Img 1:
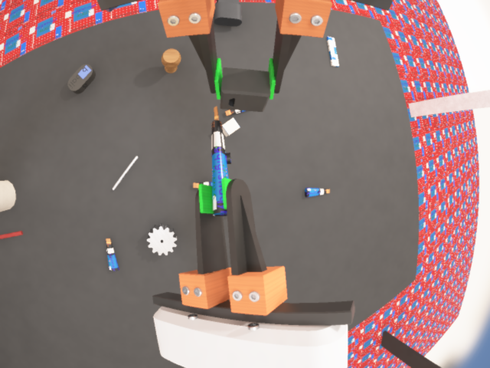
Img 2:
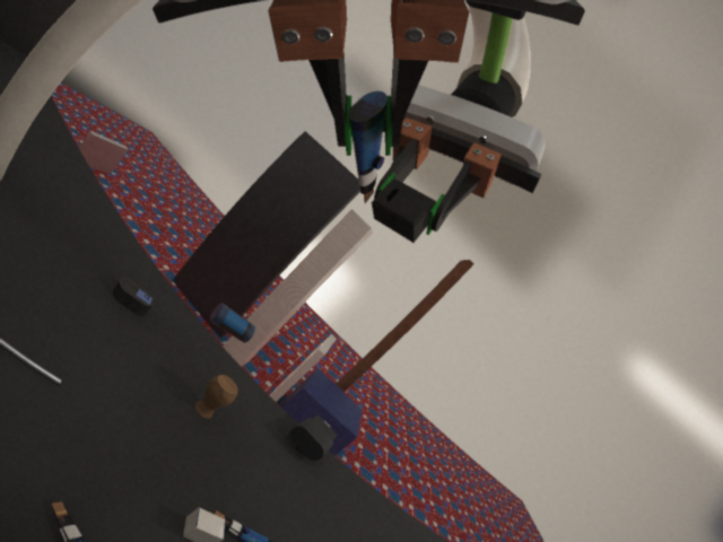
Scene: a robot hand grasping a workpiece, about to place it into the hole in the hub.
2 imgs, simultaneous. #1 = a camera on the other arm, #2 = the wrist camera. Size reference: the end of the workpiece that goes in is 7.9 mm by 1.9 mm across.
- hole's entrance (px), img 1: (231, 102)
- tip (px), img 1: (216, 109)
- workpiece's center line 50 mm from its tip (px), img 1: (222, 198)
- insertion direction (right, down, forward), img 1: [0.02, -0.98, 0.20]
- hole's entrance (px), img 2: (391, 194)
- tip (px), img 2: (368, 197)
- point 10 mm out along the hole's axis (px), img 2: (390, 181)
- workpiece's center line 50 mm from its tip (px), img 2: (368, 121)
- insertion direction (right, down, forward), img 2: [0.12, 0.41, 0.91]
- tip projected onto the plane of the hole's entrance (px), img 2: (368, 197)
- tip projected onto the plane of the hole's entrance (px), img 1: (216, 109)

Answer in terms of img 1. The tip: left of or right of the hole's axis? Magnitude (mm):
left, 8 mm

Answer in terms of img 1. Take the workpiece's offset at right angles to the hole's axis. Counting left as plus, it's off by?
8 mm

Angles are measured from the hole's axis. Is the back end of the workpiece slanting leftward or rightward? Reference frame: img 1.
It slants rightward.

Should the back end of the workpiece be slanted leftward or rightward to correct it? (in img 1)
It should be slanted leftward.

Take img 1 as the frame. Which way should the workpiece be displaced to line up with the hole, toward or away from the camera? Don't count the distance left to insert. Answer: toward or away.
toward

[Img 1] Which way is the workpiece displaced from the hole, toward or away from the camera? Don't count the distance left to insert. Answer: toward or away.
away

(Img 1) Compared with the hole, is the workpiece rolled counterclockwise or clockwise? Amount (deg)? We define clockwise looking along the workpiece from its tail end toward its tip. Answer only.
counterclockwise, 5.8 degrees

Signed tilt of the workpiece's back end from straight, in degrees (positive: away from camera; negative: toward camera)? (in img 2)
-3.1°
